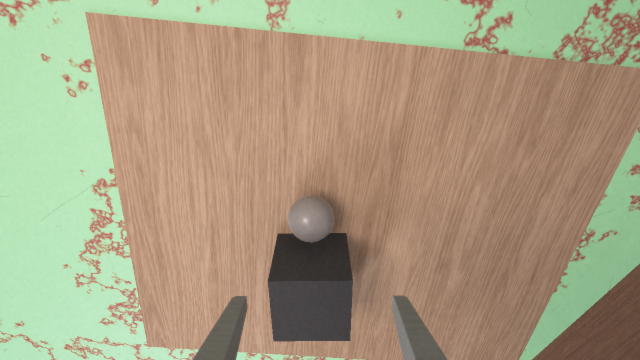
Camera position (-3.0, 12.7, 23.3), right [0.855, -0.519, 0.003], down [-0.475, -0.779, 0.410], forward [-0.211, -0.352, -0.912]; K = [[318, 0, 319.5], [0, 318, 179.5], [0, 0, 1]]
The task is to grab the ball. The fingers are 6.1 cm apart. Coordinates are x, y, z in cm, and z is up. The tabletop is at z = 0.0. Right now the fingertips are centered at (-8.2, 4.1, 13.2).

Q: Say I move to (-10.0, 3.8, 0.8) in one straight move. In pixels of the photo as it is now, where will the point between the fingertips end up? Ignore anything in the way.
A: (302, 193)

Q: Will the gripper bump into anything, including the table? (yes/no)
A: no
